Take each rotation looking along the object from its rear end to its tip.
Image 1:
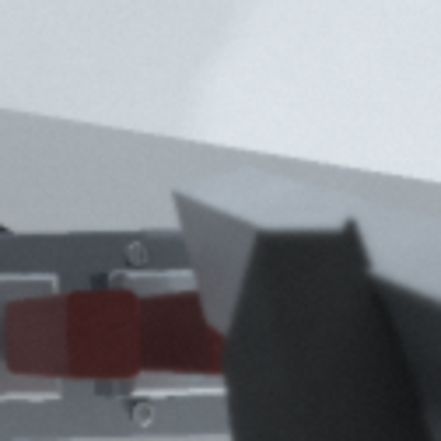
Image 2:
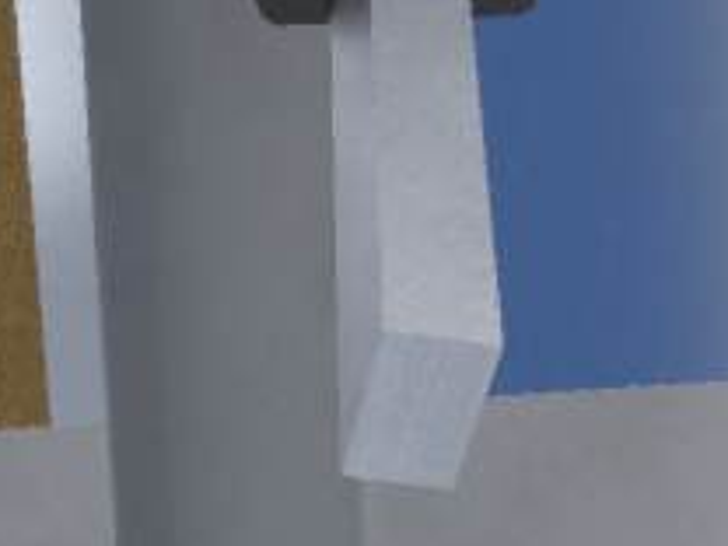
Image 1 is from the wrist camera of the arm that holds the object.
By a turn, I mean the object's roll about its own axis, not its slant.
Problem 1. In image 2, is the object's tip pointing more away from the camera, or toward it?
toward
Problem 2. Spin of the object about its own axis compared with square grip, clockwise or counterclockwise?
counterclockwise
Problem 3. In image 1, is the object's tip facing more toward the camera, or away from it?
away
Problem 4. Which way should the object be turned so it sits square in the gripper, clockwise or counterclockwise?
clockwise
